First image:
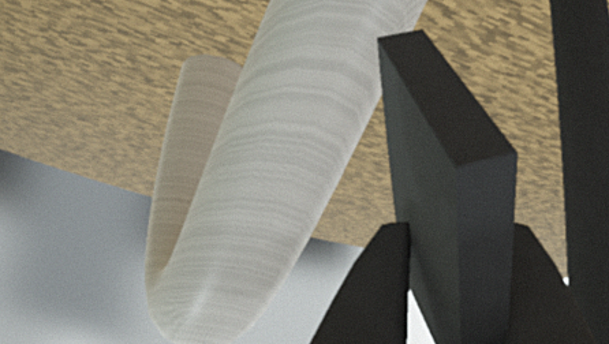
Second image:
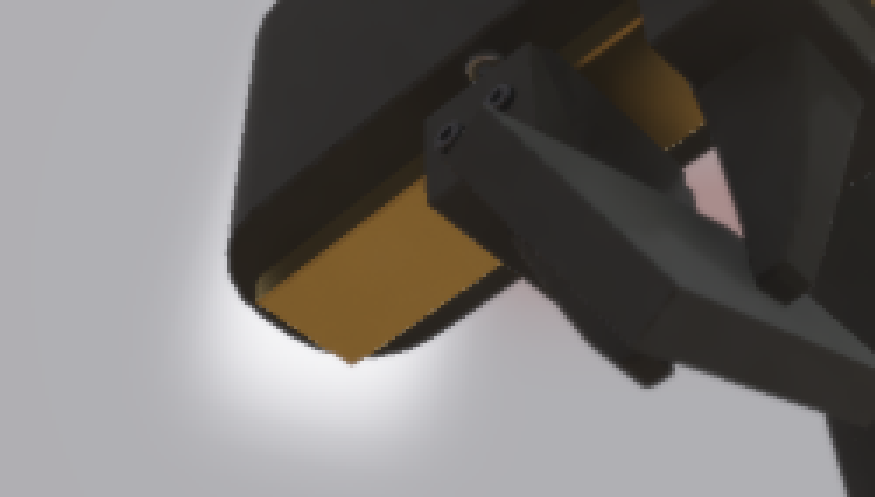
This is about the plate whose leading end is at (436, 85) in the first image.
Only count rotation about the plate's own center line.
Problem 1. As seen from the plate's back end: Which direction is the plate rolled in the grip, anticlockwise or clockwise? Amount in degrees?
Clockwise, 23 deg
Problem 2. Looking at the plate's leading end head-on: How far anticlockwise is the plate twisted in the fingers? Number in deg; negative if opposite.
+23
